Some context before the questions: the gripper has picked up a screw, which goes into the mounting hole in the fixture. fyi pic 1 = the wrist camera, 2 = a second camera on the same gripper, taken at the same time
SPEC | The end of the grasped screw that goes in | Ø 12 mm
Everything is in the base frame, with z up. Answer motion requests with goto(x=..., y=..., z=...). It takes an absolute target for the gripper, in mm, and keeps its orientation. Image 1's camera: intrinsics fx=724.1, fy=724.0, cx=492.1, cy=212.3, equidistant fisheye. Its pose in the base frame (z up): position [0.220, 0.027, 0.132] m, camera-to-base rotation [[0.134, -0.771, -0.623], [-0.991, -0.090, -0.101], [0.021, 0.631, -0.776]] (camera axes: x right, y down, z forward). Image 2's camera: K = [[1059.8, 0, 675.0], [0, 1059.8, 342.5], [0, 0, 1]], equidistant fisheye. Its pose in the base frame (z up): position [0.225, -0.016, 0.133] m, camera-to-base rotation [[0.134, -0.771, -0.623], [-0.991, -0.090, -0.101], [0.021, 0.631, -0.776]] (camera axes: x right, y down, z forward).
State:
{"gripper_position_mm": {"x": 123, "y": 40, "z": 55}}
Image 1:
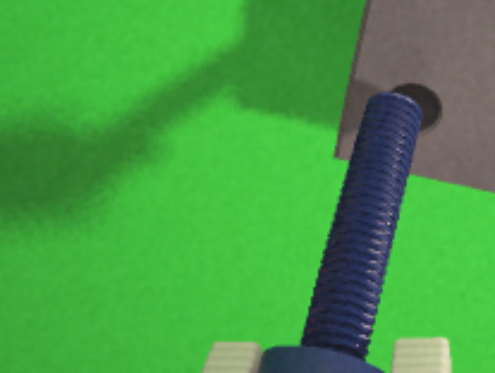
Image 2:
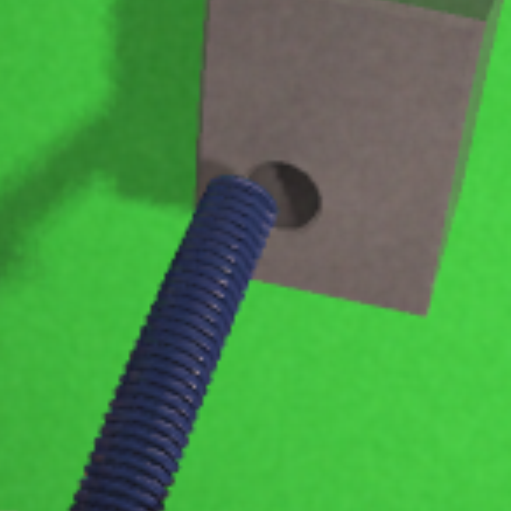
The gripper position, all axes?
{"x": 123, "y": 40, "z": 55}
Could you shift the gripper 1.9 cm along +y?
goto(x=123, y=59, z=55)
